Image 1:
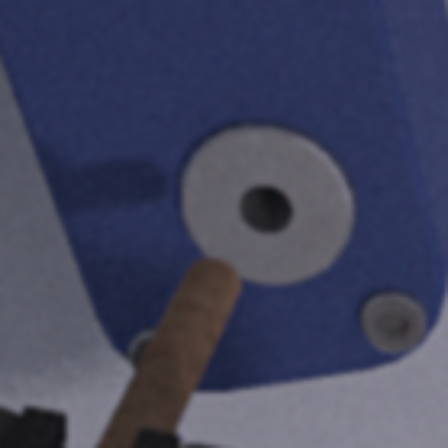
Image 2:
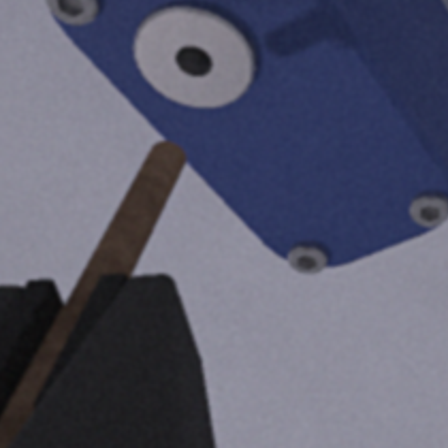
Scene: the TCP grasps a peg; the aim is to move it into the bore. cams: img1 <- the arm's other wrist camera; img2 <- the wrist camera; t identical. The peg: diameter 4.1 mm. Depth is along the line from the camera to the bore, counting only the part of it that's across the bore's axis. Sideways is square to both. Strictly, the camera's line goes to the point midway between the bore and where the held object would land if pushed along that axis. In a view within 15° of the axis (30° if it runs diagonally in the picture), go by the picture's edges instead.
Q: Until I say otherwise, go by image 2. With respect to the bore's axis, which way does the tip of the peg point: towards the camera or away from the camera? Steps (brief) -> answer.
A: Tip at (169, 154)
20 mm back along its center line: (117, 255)
If it were straight, that would be at (124, 279)
The difference has a component of 18.7 px towards the camera
At about 6.82 px/mm, that's 18.7 / 6.82 = 2.7 mm
Its tail end leans asin(2.7 / 20) = 8° that way, so its tip points away from the camera
Final answer: Away
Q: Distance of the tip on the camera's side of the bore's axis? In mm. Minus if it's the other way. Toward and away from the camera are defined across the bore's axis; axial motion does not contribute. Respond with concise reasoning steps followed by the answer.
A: Image 2: tip at (169, 154), bore at (194, 61)
Image 1: tip at (215, 276), bore at (266, 209)
Let g be the gap along the axis, d the offset away from image 2's camera, and s the offset to the right in image 2
s ≈ 1.0 mm
In image 2 it looks 10.9 mm out along the axis: 0.59 g + 0.81 d - 0.01 s = 10.9
In image 1 it looks 6.4 mm out along the axis: 0.4 g - 0.89 d - 0.21 s = 6.4
Solving: g = 17.7 mm, d = 0.5 mm
Final answer: -0.5
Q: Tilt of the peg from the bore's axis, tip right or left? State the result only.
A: Right
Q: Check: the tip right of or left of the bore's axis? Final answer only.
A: Right
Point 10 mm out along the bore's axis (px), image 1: (242, 251)
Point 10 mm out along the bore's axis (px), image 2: (177, 107)
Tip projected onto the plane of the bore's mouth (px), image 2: (200, 67)
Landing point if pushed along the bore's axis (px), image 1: (261, 198)
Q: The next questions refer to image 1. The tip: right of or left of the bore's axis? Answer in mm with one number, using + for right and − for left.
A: -0.8
